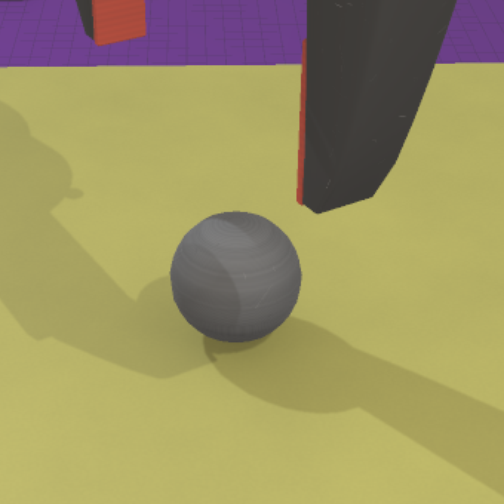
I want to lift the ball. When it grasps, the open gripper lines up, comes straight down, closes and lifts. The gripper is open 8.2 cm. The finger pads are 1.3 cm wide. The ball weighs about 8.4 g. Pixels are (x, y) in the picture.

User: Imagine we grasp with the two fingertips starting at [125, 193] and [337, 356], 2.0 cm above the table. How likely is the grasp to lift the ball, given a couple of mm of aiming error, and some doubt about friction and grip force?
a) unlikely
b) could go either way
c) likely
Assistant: b
